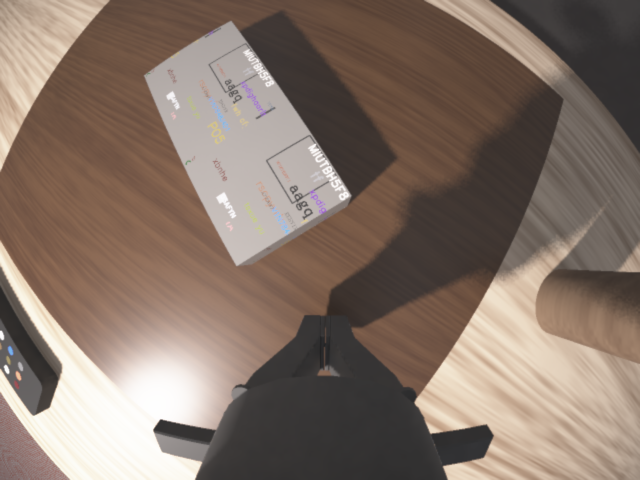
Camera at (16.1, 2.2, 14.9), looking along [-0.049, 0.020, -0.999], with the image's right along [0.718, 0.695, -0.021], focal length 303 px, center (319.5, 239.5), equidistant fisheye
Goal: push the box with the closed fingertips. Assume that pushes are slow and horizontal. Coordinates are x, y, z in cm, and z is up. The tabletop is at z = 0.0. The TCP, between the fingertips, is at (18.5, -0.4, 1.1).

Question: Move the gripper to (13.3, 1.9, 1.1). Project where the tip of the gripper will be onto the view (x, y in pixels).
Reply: (278, 218)

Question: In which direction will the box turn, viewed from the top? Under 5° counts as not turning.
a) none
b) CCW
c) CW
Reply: a

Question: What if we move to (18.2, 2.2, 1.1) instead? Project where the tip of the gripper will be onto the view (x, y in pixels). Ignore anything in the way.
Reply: (358, 287)

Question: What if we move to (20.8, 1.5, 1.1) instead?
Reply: (387, 335)
